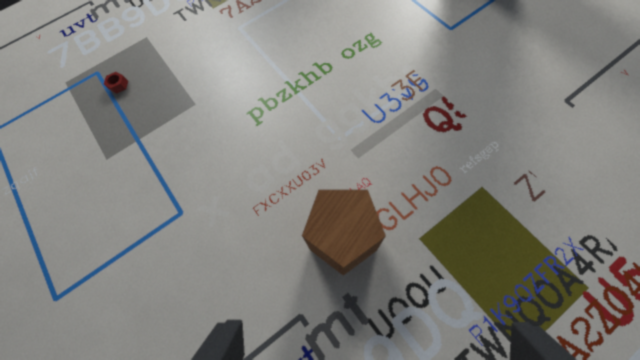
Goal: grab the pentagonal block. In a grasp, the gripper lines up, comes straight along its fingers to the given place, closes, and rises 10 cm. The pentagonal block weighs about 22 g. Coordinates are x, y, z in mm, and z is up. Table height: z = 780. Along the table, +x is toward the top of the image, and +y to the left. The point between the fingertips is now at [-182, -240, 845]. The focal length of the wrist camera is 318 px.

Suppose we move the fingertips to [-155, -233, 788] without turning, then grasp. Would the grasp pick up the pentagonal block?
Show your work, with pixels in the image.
Open fingertips: [265, 272] and [429, 272]
Their height above the table: 8 mm
Way in: clear.
The fingers overlap it by 10 mm from their tips.
They meet a corner or a slope.
That's too steep for friction to hold.
Answer: No
